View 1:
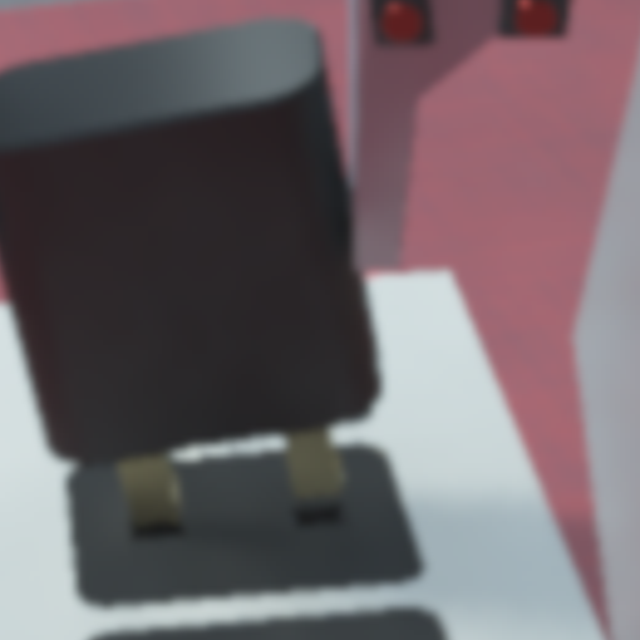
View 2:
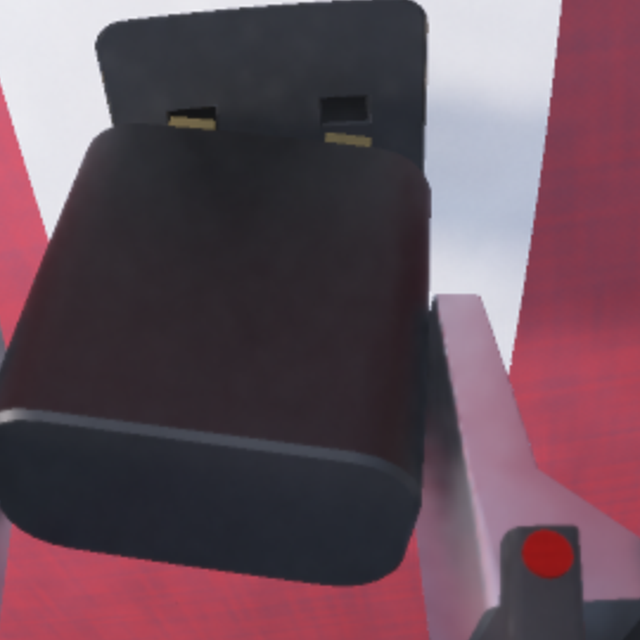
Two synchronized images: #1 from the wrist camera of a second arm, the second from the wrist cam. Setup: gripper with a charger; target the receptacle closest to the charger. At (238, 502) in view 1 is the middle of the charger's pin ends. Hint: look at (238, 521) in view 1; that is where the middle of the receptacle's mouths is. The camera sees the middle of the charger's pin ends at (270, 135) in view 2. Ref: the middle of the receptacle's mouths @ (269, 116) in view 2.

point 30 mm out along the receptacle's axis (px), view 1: (232, 323)
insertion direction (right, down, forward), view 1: [0.05, 0.88, 0.47]
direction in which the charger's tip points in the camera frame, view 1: [0.20, 0.85, 0.48]
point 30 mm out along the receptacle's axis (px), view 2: (279, 255)
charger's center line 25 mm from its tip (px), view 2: (246, 253)
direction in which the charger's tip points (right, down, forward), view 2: [0.16, -0.80, 0.58]
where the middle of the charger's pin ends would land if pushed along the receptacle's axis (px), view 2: (269, 121)
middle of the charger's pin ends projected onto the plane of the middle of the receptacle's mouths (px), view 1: (238, 524)

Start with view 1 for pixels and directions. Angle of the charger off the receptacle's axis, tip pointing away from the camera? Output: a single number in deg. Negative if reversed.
1

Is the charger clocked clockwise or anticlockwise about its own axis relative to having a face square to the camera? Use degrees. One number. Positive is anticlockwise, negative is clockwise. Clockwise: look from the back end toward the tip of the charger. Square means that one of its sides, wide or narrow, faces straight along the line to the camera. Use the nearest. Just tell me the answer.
-7

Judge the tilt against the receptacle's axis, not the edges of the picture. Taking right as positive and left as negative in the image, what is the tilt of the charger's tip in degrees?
9°

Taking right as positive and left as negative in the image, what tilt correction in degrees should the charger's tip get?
-9°

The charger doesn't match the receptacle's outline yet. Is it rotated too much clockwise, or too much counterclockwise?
It's rotated too much clockwise.

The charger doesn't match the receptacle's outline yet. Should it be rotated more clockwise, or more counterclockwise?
It should be rotated more counterclockwise.

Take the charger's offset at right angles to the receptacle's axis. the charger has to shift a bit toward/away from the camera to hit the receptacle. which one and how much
away, 0.9 mm

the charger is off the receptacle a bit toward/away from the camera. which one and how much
toward, 0.9 mm

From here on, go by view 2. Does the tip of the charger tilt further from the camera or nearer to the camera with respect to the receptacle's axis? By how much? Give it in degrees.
0°

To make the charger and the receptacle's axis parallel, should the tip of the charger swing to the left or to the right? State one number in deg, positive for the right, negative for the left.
-9

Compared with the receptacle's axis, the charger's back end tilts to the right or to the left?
left
